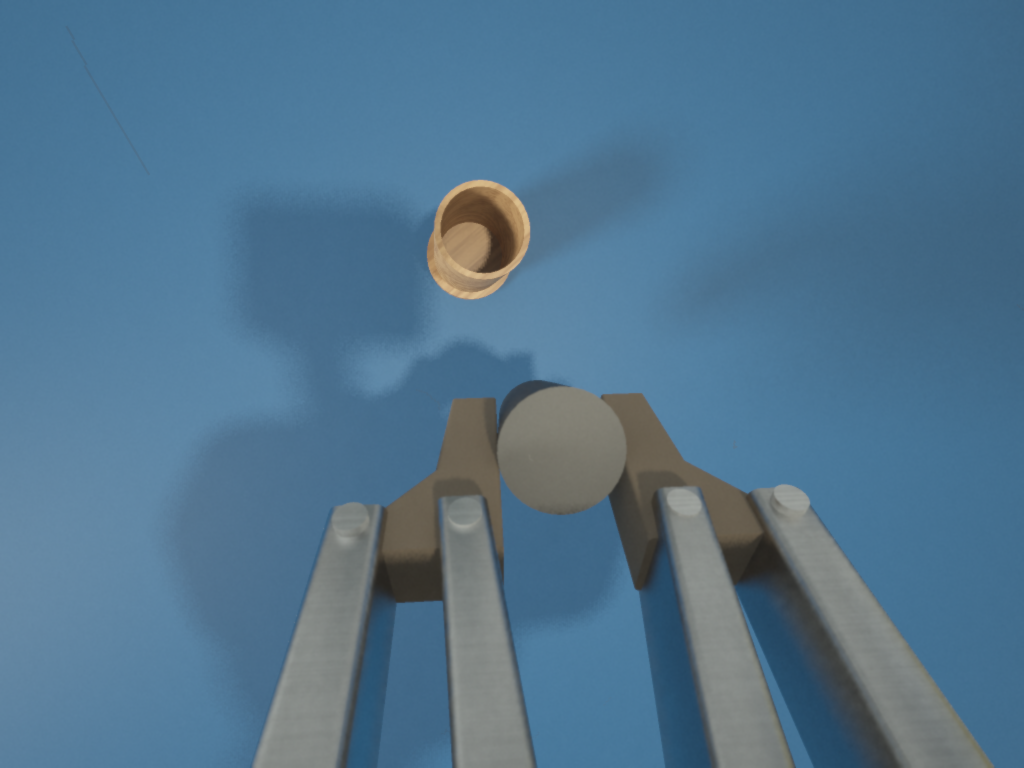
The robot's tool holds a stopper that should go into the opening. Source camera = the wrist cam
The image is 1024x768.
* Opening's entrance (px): [482, 230]
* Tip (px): [537, 418]
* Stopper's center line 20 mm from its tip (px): [548, 432]
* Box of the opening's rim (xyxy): [440, 186, 524, 273]
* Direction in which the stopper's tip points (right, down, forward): [-0.05, -0.08, 1.00]
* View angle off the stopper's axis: 10°
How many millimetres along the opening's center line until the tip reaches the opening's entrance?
Hard to tell from nearly end-on: probably 1 to 14 mm. A side view would settle it.
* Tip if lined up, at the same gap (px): [485, 224]
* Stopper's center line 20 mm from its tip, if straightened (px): [559, 436]
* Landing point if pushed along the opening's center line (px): [531, 413]
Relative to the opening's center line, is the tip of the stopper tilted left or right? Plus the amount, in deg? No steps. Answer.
6° right
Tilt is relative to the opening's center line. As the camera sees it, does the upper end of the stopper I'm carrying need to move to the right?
Yes
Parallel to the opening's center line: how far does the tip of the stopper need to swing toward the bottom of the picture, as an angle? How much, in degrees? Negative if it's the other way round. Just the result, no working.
-2
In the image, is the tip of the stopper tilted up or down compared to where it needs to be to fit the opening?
down
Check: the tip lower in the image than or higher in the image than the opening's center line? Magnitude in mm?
43.0 mm lower
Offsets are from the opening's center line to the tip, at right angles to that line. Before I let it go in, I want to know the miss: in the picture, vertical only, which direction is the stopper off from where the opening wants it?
Down
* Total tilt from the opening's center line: 7°
